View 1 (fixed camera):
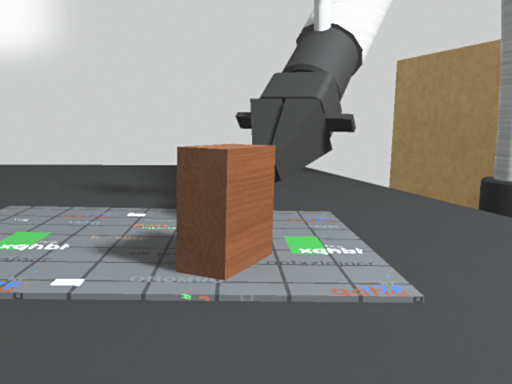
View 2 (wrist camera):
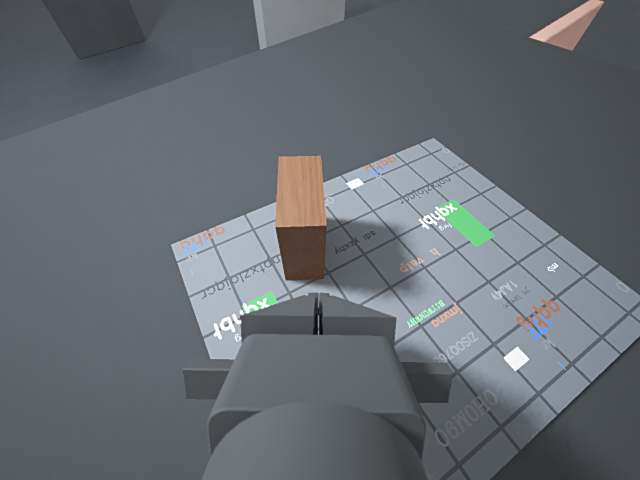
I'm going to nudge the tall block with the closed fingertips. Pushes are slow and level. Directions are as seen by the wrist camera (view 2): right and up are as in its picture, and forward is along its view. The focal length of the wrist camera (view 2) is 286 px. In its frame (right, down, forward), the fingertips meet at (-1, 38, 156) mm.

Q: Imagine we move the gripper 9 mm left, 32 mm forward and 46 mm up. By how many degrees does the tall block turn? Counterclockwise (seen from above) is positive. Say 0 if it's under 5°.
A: 0

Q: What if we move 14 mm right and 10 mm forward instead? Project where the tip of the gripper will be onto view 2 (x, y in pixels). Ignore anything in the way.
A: (341, 305)

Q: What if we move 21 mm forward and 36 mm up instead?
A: (318, 242)

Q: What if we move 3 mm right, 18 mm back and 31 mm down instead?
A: (325, 381)

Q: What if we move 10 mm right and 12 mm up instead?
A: (337, 286)
